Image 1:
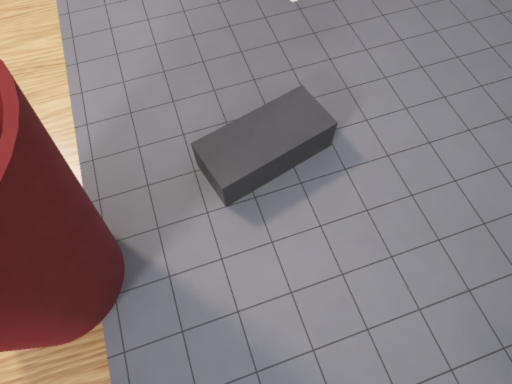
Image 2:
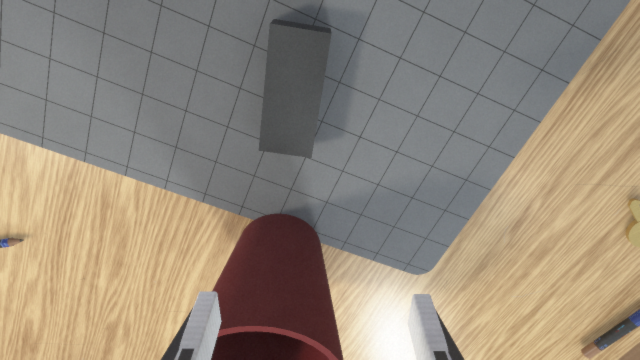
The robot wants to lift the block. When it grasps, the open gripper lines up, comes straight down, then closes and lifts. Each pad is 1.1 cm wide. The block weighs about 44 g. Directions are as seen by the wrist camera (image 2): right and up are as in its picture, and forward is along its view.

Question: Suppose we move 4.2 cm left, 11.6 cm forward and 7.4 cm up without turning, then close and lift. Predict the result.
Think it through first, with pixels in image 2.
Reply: Open fingertips: [200, 125] and [298, 127]
Their height above the table: 0.4 cm
Way in: a finger hits the block at [298, 127].
Answer: A finger hits the block on the way in.

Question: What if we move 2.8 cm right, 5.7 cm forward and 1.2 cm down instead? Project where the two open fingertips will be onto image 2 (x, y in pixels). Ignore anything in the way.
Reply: [311, 292] and [441, 294]

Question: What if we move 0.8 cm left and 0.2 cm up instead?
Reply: [196, 299] and [386, 301]
